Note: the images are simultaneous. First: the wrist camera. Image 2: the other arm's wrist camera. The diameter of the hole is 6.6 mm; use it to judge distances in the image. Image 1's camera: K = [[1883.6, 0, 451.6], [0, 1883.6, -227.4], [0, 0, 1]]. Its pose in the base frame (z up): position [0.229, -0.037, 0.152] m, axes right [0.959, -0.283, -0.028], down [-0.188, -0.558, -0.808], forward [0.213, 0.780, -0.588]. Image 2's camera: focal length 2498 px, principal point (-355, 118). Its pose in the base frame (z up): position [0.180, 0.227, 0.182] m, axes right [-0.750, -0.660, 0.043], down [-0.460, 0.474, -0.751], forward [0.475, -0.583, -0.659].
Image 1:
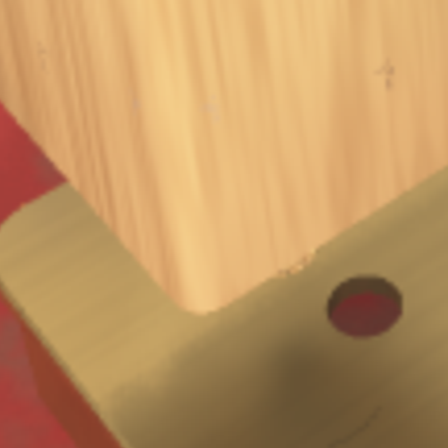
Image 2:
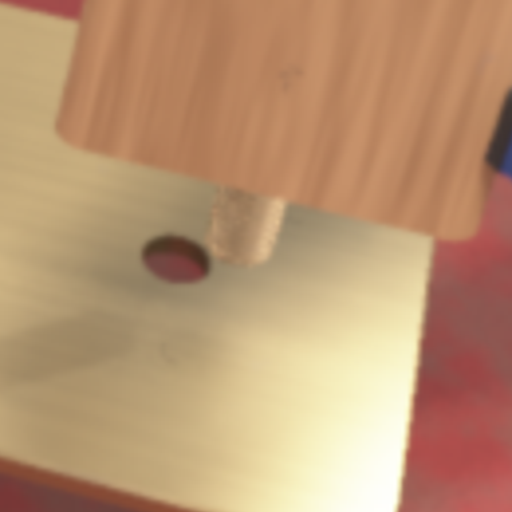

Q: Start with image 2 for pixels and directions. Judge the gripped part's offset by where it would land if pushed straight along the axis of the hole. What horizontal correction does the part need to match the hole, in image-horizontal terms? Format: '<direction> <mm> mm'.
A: left 5.0 mm
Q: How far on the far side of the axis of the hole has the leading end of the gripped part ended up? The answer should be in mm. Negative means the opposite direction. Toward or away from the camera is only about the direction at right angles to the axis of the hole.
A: -4.1
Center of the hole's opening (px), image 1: (364, 306)
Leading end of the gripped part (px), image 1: (282, 249)
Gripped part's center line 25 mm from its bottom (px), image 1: (255, 30)
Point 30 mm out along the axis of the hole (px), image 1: (343, 52)
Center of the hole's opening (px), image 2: (176, 259)
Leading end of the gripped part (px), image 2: (237, 245)
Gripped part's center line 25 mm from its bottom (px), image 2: (297, 29)
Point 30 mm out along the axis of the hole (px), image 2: (240, 8)
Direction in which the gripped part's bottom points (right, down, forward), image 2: [-0.04, 0.75, 0.66]
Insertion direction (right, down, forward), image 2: [-0.04, 0.75, 0.66]
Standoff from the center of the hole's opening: 7.4 mm
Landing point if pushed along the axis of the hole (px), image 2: (221, 302)
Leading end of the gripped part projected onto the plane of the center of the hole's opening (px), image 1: (289, 305)
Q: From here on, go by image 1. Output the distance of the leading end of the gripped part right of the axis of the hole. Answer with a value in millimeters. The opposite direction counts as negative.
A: -6.4
